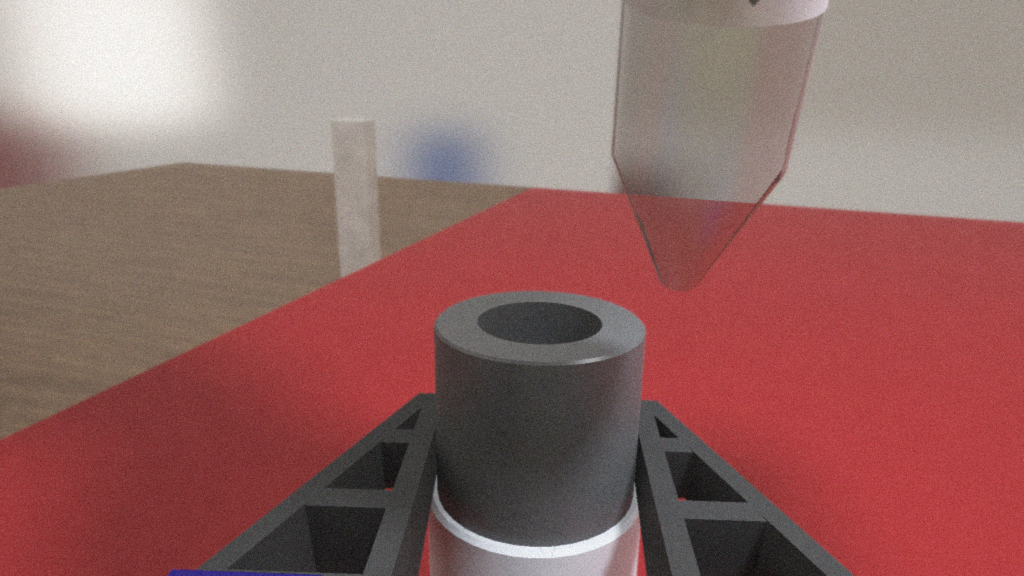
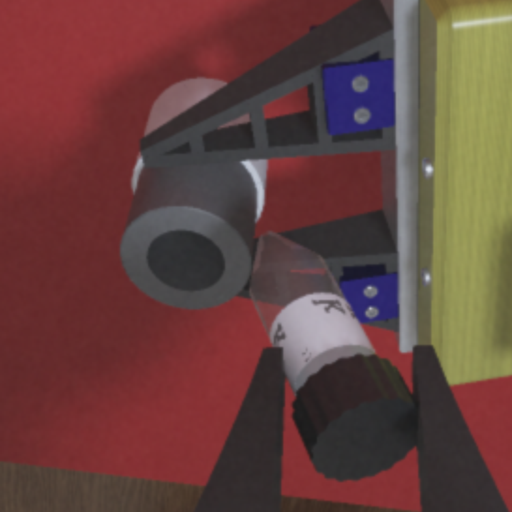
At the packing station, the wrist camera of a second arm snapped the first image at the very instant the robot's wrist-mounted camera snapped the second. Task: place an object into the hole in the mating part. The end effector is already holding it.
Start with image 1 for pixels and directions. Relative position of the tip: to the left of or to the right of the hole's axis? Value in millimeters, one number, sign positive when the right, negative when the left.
18
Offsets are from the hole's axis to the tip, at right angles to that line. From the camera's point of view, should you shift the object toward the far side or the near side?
The far side
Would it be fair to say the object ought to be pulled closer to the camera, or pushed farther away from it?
pushed
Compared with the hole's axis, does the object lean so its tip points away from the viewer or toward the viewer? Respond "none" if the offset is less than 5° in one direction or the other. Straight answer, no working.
away
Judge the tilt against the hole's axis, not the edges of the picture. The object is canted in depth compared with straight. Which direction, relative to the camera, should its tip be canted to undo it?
Toward the camera
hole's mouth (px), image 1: (539, 321)
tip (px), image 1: (678, 280)
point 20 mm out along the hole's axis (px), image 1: (543, 193)
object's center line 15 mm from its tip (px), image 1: (696, 162)
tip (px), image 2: (268, 239)
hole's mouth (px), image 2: (186, 261)
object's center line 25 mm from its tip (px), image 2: (302, 308)
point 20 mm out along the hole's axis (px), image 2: (176, 314)
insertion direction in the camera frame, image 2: [-0.02, -0.75, 0.66]
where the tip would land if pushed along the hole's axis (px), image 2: (271, 203)
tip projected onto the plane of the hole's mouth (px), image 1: (668, 390)
